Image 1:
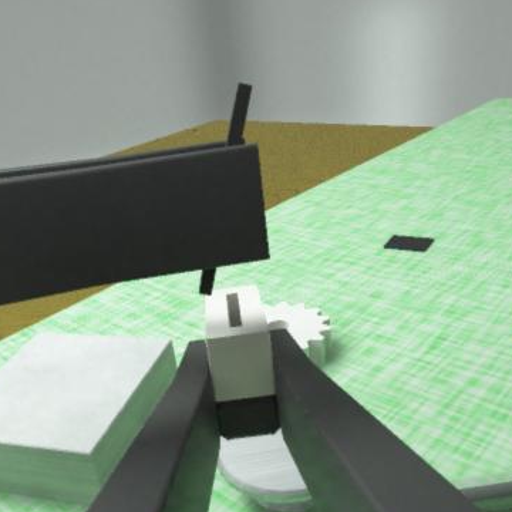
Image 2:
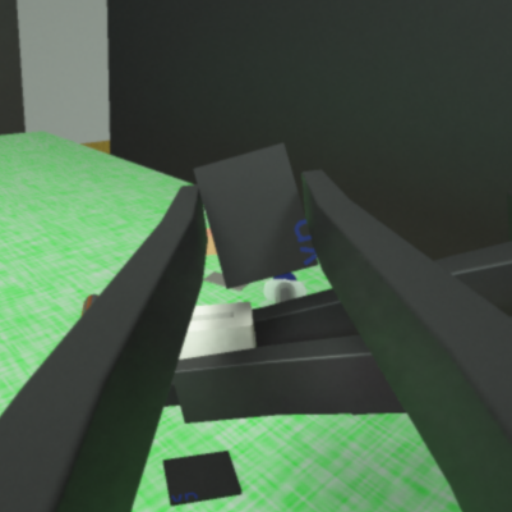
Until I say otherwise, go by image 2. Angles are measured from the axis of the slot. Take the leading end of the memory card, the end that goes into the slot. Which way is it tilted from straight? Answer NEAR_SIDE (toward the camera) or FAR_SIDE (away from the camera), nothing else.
NEAR_SIDE
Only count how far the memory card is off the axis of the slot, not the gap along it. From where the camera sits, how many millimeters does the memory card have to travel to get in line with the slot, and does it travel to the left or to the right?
23.4 mm, to the left
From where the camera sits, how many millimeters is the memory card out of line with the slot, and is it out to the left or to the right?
23.4 mm, to the right
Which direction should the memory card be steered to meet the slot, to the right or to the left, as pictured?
It should be steered to the left.
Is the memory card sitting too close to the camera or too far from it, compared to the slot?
Too close
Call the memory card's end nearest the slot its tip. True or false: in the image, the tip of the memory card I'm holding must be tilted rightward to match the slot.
False
